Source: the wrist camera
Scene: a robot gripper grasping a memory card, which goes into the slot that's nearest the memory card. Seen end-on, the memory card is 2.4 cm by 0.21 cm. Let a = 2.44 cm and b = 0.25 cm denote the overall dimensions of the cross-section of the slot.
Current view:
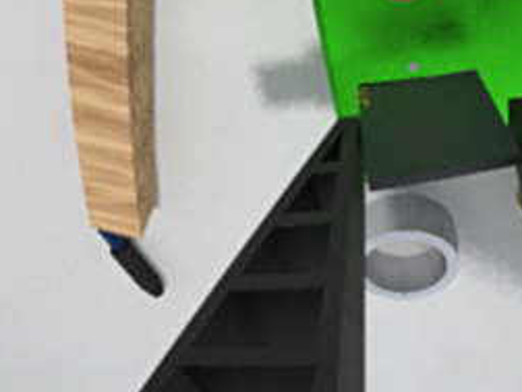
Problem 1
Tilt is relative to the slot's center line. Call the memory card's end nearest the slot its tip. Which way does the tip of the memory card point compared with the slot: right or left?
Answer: Left
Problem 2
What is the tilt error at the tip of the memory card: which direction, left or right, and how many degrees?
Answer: Left, 6°
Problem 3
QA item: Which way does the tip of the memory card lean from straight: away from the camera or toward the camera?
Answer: The tip leans 6° away from the camera.
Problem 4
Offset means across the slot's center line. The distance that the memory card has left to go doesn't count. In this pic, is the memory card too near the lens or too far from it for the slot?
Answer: Too near
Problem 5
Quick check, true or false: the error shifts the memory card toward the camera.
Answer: True
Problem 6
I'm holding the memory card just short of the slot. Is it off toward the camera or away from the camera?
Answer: It's off toward the camera.
